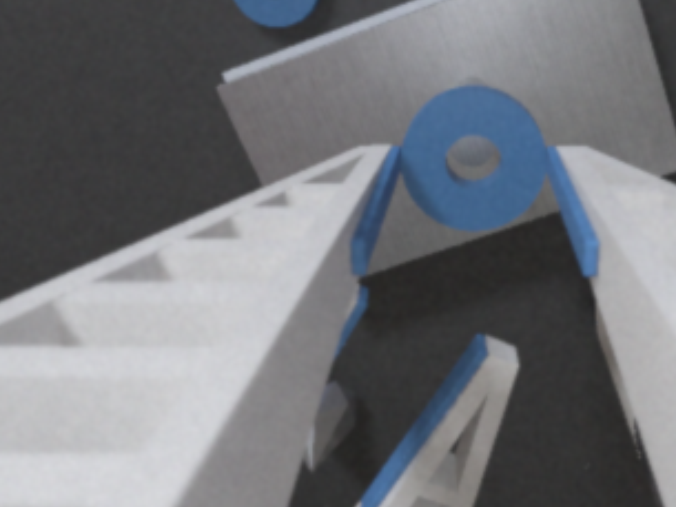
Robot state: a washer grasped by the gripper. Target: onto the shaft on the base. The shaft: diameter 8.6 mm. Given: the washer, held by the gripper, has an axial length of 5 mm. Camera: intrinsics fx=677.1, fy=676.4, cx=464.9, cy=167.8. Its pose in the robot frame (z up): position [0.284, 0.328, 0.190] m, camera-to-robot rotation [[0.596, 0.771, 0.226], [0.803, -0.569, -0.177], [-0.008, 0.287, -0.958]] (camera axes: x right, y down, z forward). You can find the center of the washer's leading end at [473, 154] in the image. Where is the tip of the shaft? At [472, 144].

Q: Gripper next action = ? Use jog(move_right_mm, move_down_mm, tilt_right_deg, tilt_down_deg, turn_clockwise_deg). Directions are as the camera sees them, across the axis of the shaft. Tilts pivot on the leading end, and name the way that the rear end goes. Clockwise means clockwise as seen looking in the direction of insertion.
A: jog(-0.2, 0.1, 0, 0, 0)

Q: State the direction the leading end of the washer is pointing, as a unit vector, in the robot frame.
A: [0.00, 0.00, -1.00]

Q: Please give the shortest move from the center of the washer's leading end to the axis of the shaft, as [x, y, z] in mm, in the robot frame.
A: [0.0, -0.2, 0.0]

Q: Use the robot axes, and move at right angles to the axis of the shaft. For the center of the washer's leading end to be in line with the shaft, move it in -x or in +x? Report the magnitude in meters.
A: 0.0000 m

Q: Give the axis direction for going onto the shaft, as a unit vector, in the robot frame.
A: [0.00, 0.00, -1.00]
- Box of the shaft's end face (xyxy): [448, 121, 495, 166]
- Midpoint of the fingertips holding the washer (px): [473, 157]
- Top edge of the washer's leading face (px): [473, 84]
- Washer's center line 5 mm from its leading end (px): [473, 162]
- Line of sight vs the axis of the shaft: 15°
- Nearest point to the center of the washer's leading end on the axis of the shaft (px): [472, 155]
